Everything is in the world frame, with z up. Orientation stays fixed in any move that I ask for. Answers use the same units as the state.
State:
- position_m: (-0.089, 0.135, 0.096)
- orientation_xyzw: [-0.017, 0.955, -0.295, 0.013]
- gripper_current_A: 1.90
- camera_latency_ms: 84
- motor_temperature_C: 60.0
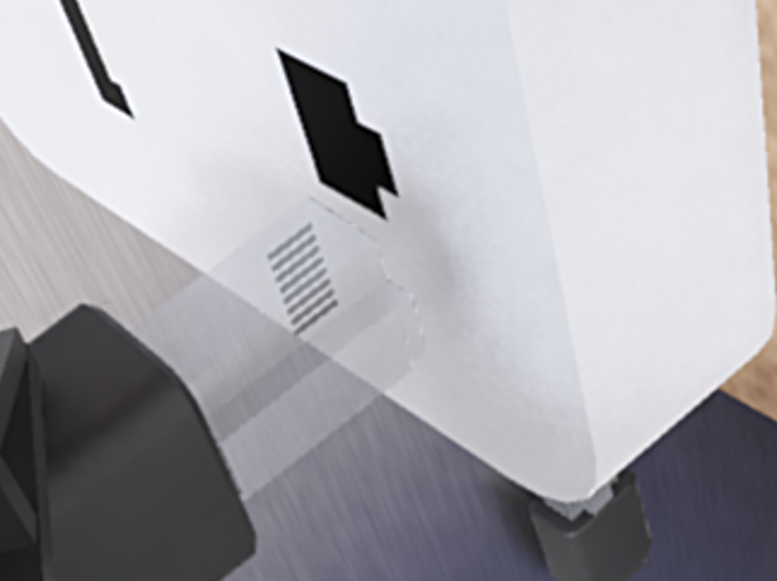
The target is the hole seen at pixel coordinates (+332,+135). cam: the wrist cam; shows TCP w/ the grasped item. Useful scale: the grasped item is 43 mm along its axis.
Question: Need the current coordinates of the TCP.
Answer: (-0.089, 0.135, 0.096)
